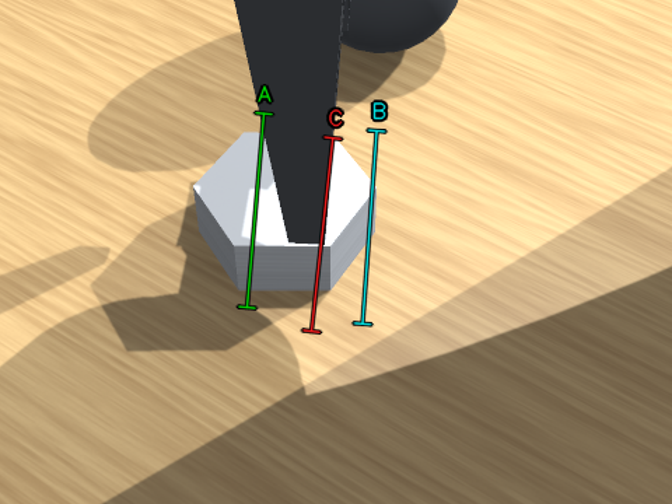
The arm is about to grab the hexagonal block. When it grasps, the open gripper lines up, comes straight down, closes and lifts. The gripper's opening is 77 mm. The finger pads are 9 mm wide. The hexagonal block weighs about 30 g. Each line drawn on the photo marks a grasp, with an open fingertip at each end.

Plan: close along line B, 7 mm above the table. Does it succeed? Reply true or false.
false
